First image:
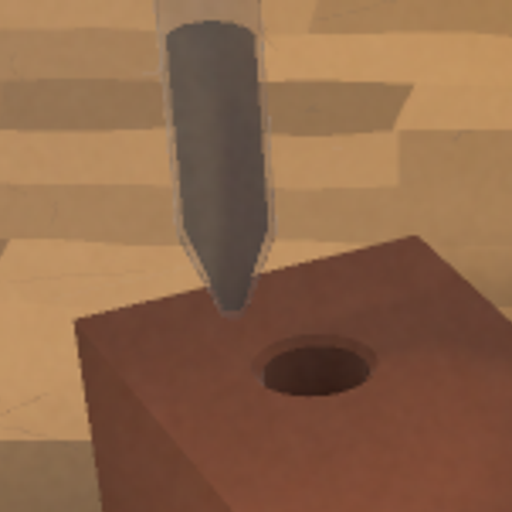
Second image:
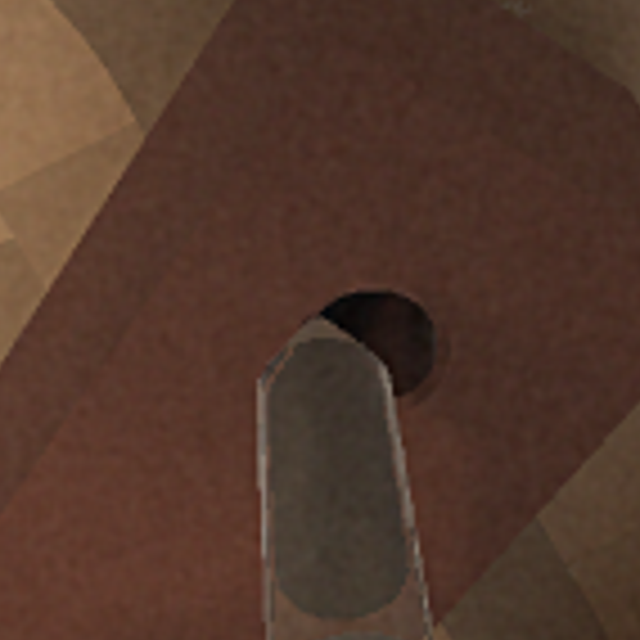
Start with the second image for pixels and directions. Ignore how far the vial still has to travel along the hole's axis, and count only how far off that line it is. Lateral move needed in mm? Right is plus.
4 mm
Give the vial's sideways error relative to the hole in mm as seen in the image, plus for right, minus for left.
-4 mm
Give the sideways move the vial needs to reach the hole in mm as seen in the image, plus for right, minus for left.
+4 mm
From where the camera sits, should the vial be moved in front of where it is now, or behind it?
behind
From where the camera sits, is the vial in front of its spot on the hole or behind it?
in front
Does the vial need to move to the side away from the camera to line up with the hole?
Yes
